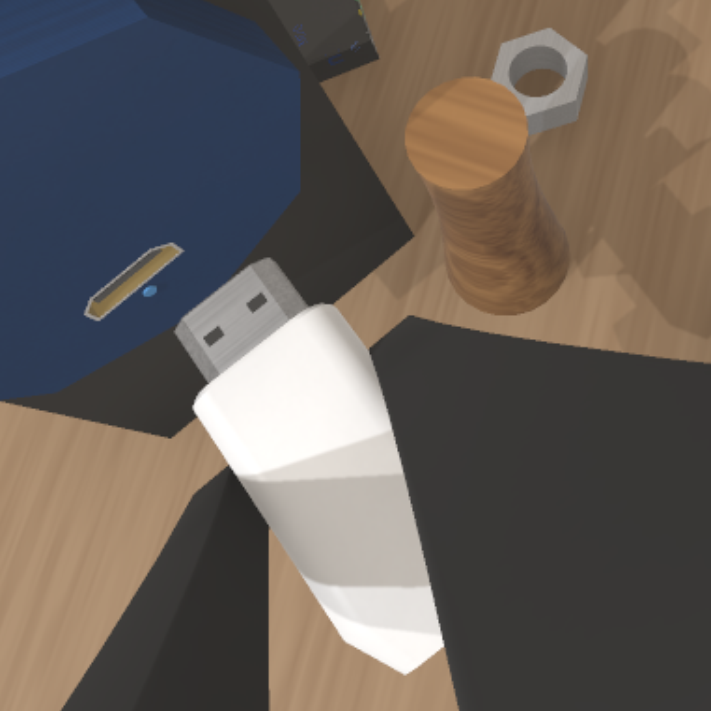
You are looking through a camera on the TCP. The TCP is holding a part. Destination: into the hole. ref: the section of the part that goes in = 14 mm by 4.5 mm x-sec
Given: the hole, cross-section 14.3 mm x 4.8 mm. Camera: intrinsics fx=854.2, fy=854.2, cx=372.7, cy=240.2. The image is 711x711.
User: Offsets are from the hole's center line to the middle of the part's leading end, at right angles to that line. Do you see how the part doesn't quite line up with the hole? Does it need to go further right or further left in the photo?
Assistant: It needs to go further left.

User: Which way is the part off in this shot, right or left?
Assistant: It's off to the right.

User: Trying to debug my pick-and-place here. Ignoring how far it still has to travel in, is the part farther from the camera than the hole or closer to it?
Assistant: Closer

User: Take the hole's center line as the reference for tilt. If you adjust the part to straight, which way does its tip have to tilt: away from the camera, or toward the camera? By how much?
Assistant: Away from the camera, 6 degrees

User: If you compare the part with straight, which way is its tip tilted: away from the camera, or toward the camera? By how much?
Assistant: Toward the camera, 6 degrees

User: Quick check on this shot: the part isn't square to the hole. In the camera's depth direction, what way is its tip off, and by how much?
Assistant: Toward the camera, 6°
